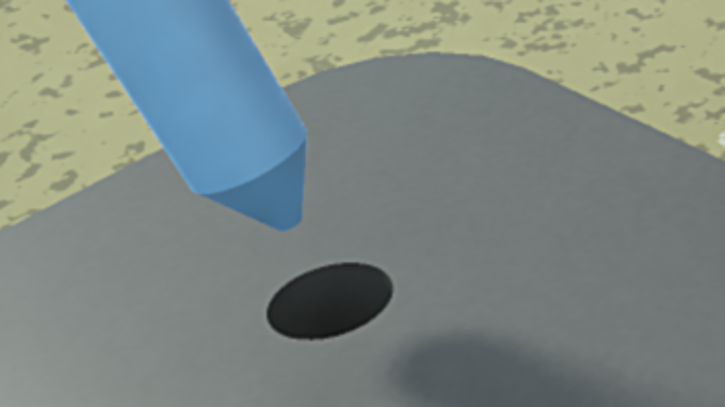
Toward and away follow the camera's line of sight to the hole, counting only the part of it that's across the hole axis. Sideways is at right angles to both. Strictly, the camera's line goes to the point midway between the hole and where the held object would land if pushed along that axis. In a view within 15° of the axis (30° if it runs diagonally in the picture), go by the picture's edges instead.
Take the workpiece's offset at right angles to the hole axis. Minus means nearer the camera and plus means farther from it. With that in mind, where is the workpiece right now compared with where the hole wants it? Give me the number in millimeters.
-2 mm
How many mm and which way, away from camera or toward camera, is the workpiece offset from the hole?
2 mm toward the camera.
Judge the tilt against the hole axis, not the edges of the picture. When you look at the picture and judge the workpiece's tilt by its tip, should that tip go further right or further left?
The tip should go further left.
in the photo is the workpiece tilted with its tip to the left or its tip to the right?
right
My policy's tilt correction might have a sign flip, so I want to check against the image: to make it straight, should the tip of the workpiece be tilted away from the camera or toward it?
The tip should be tilted away from the camera.
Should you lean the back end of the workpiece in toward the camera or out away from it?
toward
